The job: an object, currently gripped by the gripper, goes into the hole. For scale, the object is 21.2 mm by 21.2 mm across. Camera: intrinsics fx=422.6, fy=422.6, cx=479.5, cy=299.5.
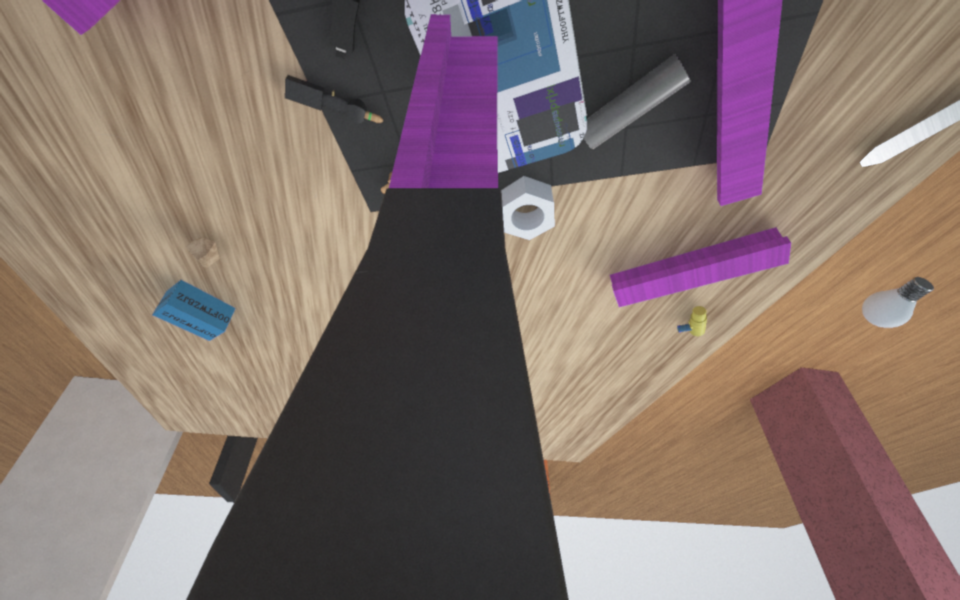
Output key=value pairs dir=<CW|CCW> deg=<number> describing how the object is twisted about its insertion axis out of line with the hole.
dir=CW deg=19
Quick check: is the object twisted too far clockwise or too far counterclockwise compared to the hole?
clockwise
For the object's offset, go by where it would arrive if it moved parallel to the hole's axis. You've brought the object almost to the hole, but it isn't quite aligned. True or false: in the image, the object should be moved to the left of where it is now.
False
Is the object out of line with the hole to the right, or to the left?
left
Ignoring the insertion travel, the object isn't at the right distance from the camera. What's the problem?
It's too far from the camera.
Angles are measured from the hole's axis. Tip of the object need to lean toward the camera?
No
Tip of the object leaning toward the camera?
Yes
